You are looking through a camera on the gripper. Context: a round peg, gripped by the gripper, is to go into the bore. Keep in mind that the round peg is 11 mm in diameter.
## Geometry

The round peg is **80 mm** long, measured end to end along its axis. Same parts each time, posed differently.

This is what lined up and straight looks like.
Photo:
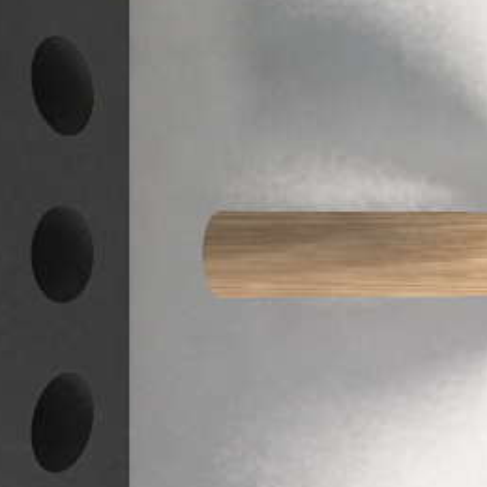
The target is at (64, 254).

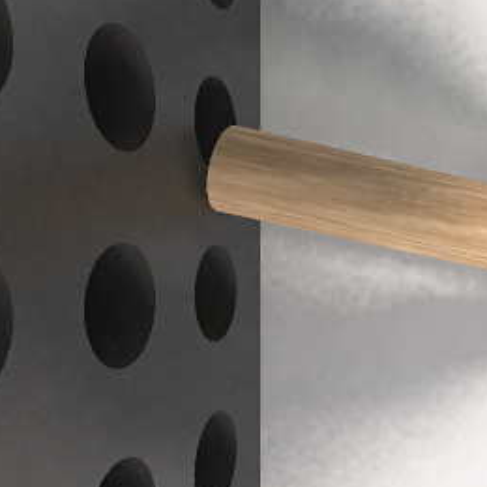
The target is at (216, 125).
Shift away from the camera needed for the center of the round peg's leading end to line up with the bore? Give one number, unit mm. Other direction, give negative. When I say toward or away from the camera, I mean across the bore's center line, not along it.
0.8
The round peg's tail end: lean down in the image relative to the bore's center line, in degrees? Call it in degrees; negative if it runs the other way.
13
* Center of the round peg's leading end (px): (227, 168)

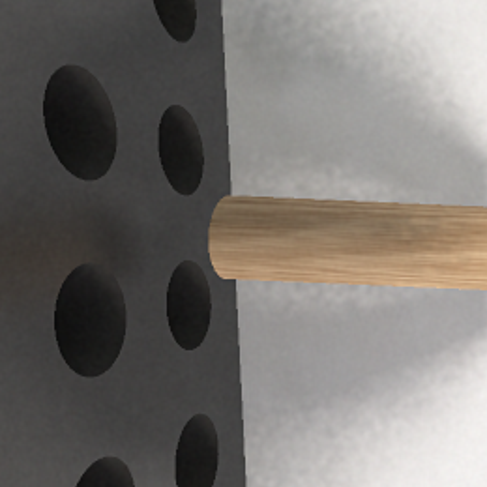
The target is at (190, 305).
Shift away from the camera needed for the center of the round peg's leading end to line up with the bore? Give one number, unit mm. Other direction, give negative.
3.9
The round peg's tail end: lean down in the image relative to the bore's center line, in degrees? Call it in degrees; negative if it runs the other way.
5
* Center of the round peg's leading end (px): (229, 237)
